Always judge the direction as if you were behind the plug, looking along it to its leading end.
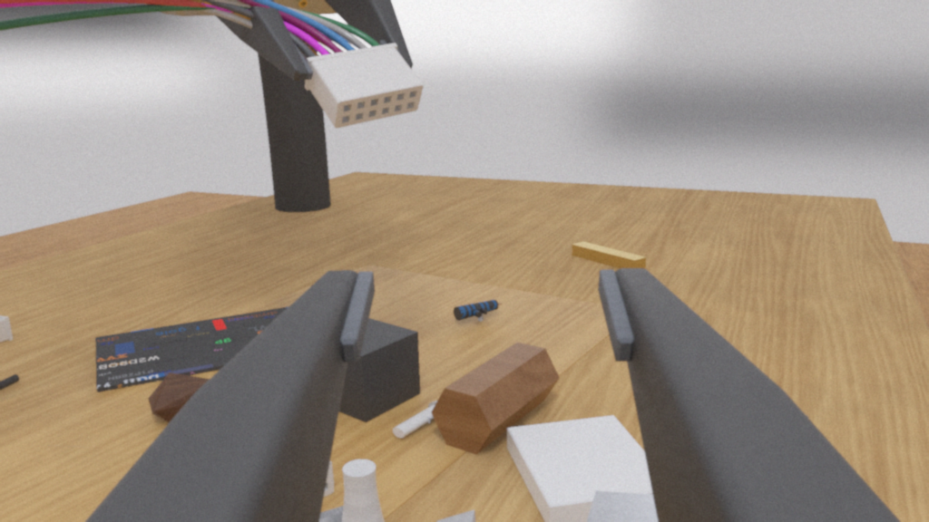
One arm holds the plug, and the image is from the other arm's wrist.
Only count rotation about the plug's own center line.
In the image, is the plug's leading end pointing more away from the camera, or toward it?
Toward

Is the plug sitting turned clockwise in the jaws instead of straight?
Yes
